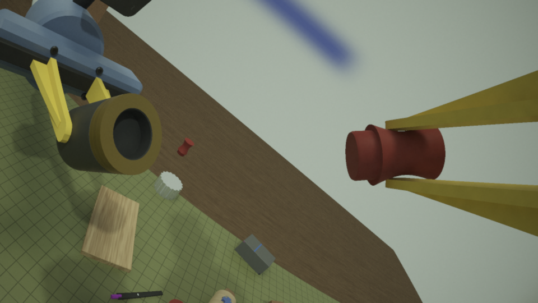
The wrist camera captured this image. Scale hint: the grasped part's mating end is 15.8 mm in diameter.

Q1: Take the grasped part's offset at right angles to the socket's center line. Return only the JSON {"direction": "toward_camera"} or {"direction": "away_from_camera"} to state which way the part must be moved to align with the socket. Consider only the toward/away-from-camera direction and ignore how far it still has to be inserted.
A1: {"direction": "toward_camera"}
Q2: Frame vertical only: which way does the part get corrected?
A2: Toward the top
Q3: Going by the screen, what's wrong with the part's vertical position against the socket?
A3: It's low
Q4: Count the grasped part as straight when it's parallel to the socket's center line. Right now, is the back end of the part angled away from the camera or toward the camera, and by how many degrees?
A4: Away from the camera, 22 degrees
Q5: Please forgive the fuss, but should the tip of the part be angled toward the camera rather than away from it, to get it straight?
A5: No
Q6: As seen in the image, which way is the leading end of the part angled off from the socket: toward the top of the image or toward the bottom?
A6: bottom
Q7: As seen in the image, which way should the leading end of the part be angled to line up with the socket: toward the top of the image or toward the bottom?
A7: top
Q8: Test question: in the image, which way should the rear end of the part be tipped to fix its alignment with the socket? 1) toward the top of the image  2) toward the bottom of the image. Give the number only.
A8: 2
